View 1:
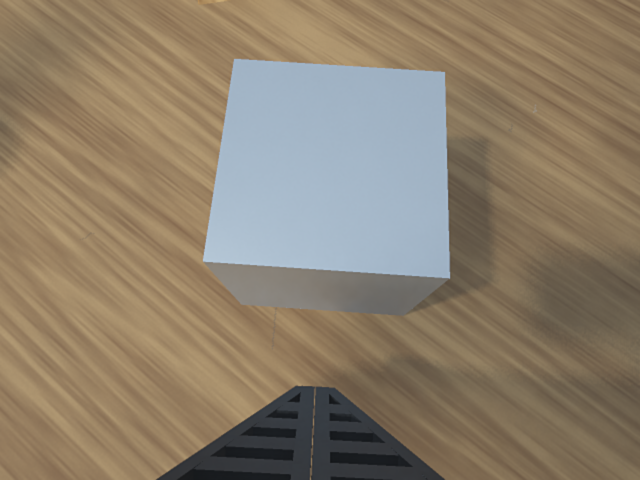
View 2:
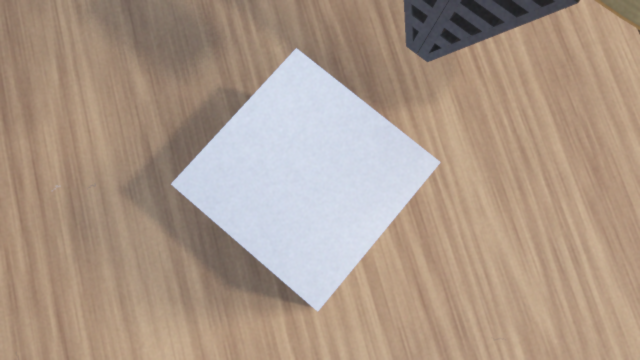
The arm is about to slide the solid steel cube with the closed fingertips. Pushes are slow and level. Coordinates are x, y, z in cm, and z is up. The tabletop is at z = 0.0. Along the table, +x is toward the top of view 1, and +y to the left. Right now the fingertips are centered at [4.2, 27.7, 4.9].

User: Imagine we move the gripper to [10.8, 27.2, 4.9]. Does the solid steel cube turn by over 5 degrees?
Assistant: No

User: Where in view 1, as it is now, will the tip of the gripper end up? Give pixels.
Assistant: [332, 168]

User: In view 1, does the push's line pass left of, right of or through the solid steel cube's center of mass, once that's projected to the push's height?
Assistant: Through it

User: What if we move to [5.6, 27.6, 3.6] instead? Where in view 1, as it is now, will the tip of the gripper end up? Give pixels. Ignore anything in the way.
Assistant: [317, 359]

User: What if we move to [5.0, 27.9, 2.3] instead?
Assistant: [307, 382]

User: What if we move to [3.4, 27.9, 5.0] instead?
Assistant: [305, 457]

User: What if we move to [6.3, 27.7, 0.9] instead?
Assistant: [314, 342]

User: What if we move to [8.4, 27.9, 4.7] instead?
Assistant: [306, 251]

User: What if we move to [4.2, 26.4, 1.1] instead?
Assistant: [354, 409]

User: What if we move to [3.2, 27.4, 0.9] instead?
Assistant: [323, 444]
